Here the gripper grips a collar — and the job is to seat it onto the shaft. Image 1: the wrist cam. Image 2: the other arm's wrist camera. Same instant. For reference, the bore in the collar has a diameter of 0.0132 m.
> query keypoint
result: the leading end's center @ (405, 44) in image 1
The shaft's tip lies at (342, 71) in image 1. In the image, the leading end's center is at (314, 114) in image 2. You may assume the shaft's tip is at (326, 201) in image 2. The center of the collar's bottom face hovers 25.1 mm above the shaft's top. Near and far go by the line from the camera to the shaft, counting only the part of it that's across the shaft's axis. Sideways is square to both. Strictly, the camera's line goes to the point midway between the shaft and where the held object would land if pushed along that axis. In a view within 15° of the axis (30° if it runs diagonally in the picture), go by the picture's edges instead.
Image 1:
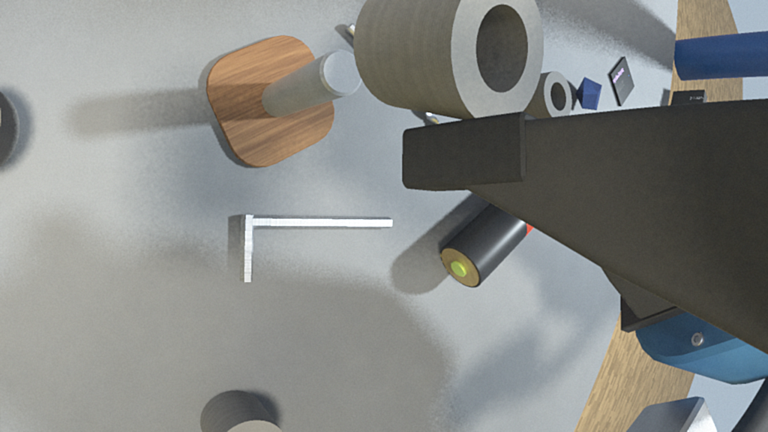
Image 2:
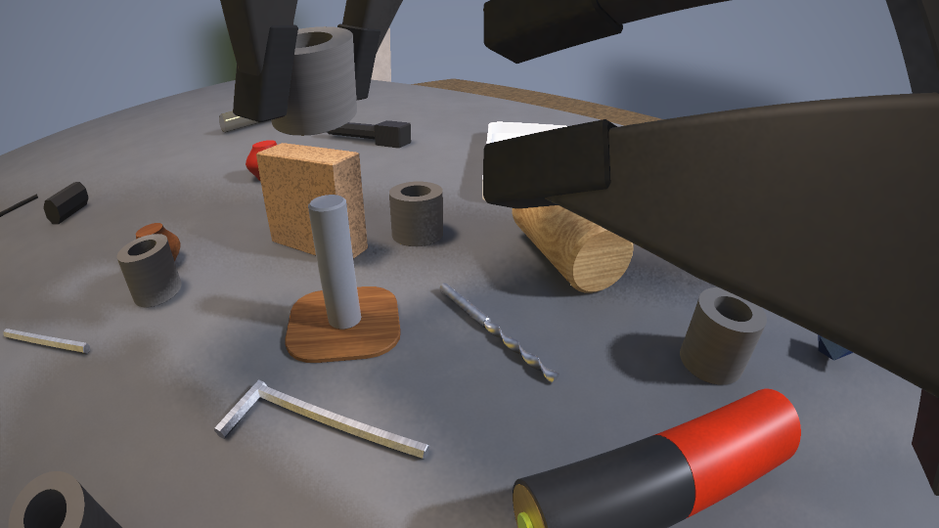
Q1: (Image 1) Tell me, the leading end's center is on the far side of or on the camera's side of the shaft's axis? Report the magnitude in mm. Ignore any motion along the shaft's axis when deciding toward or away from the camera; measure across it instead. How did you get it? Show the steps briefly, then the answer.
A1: Image 1: leading end at (405, 44), shaft at (342, 71)
Image 2: leading end at (314, 114), shaft at (326, 201)
Let g be the gap along the axis, d the offset away from image 1's camera, and s the offset downward in image 1
s ≈ -0.6 mm
In image 1 it looks 12.2 mm out along the axis: 0.52 g + 0.85 d = 12.2
In image 2 it looks 23.6 mm out along the axis: 0.93 g - 0.05 d - 0.37 s = 23.6
Solving: g = 25.1 mm, d = -1.0 mm
Answer: camera's side, 1.0 mm
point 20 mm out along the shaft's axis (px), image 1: (393, 51)
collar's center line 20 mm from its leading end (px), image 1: (496, 48)
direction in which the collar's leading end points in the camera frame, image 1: [-0.64, -0.30, 0.71]
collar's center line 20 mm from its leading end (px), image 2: (306, 44)
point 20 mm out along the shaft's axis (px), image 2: (319, 133)
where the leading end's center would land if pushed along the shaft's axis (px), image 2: (323, 200)
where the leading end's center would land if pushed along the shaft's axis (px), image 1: (338, 70)
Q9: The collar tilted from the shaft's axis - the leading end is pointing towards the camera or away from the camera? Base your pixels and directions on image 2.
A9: away
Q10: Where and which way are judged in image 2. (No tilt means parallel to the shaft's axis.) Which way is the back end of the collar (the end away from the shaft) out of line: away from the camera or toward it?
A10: Toward it
